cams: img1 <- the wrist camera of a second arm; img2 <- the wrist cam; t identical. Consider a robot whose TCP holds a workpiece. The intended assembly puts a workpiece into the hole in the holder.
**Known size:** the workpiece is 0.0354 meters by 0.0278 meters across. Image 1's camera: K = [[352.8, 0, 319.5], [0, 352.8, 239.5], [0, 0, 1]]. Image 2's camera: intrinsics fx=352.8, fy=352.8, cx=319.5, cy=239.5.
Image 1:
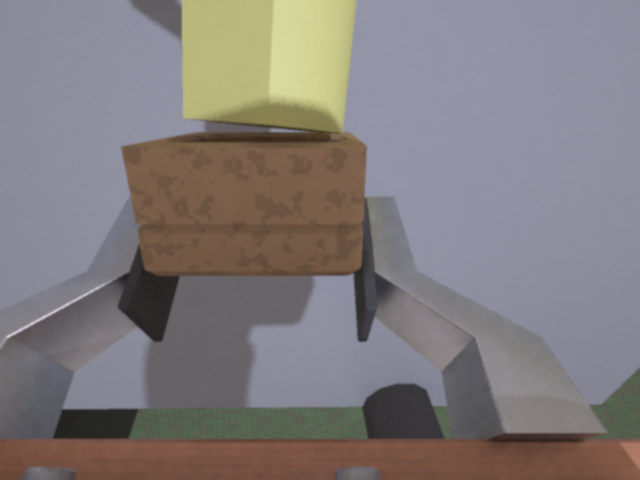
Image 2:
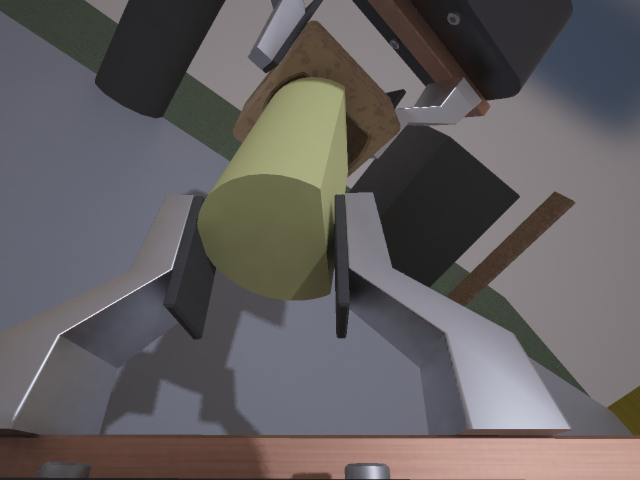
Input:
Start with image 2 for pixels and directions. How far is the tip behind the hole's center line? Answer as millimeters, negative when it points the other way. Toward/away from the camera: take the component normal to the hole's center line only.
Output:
0
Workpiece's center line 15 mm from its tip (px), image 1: x=264, y=49
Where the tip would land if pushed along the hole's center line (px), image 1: x=261, y=137
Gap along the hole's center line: 2 mm
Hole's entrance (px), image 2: x=316, y=130
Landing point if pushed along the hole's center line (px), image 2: x=316, y=130
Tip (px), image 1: x=260, y=125

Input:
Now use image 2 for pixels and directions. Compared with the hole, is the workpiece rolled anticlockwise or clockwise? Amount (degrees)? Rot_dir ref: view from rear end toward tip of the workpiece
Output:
42° clockwise

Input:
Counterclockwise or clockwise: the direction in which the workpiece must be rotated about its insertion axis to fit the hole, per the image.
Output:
counterclockwise
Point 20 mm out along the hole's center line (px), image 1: x=255, y=33

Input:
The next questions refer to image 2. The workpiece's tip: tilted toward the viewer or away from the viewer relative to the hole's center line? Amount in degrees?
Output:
0°
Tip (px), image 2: x=316, y=133
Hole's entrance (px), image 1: x=261, y=137
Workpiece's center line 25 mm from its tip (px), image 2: x=303, y=171
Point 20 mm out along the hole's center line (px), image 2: x=315, y=159

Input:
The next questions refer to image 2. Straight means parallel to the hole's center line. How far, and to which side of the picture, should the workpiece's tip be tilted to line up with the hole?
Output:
7° to the left

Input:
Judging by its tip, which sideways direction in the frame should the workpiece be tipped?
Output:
Left
